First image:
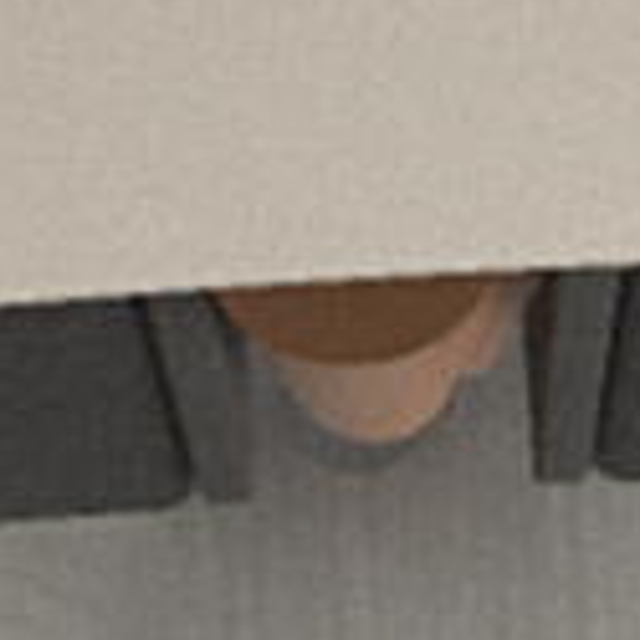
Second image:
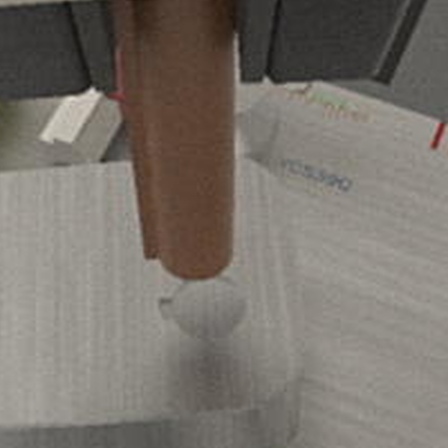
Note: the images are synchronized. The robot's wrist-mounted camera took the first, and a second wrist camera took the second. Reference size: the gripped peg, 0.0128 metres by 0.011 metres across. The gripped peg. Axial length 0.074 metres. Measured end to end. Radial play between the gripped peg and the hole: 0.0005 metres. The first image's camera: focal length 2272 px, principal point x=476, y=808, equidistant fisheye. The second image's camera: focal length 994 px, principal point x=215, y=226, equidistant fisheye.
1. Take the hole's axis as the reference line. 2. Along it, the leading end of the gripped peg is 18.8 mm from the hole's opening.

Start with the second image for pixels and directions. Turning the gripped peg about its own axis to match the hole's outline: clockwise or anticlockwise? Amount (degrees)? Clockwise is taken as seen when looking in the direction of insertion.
0.0°
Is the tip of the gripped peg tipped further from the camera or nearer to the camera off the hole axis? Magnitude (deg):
Nearer, 1.4°
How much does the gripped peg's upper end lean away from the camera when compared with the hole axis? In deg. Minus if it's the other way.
+1.4
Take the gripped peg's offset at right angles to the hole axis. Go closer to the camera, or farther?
Farther.
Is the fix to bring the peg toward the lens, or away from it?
Away from the lens, 0.7 mm.
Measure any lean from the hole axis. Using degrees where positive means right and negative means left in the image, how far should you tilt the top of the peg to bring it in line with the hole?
-2.3°
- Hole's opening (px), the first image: x=356, y=394
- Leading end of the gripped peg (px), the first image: x=373, y=359
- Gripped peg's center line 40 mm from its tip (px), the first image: x=364, y=302
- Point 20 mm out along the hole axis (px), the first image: x=362, y=369
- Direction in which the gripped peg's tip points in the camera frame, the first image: [-0.04, -0.13, 0.99]
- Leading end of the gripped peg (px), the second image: x=195, y=248
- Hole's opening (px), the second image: x=208, y=304
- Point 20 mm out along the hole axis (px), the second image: x=200, y=239
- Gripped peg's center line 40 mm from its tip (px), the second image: x=185, y=50
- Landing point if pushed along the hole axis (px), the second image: x=203, y=309
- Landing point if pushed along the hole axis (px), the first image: x=366, y=384
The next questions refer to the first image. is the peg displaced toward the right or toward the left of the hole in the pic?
toward the right
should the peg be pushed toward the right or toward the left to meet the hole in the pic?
toward the left
